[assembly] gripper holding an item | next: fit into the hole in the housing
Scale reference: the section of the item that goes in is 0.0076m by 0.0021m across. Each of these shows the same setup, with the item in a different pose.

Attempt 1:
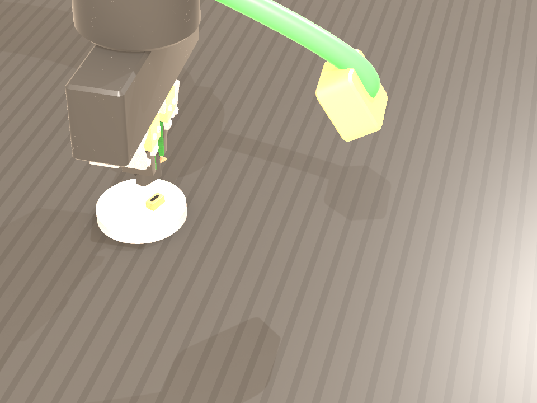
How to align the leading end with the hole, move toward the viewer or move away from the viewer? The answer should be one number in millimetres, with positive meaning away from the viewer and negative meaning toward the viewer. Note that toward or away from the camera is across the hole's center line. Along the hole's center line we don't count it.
-3

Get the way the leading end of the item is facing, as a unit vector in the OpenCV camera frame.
[-0.03, 0.81, 0.59]

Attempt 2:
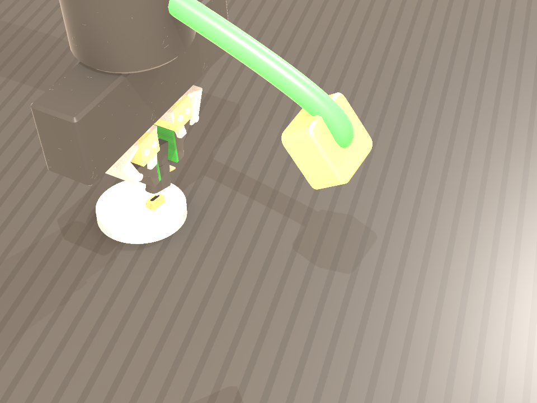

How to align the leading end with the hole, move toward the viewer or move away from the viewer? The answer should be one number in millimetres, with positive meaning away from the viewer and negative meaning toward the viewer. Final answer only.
2

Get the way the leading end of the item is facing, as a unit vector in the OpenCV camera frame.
[-0.07, 0.86, 0.50]

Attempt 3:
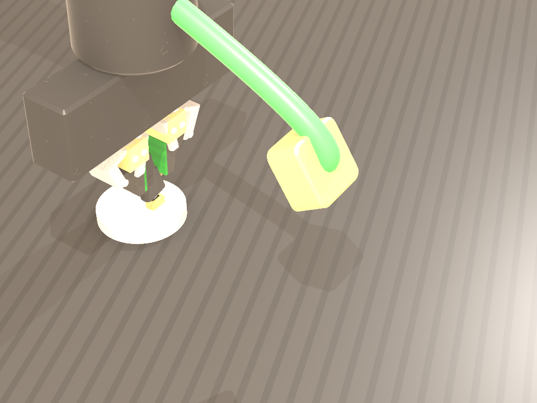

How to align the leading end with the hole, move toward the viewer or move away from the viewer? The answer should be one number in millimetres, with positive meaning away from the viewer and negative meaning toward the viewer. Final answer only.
0

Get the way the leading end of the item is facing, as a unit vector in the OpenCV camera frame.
[0.14, 0.64, 0.76]

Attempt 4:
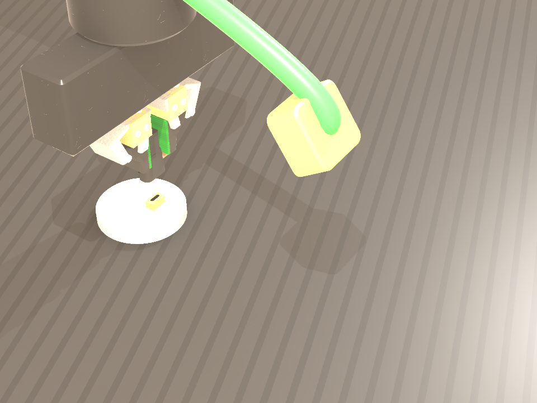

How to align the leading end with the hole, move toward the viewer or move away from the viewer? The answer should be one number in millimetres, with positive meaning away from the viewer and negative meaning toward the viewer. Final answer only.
0

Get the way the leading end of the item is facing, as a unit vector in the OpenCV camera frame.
[0.01, 0.78, 0.62]

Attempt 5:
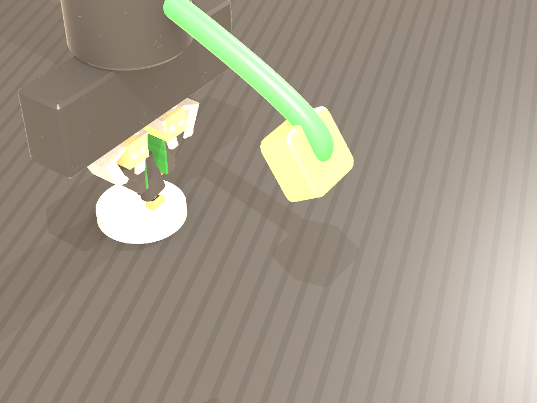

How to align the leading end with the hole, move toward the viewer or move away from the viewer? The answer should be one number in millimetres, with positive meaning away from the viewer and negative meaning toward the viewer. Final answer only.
0

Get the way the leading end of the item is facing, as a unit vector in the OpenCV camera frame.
[0.11, 0.68, 0.73]
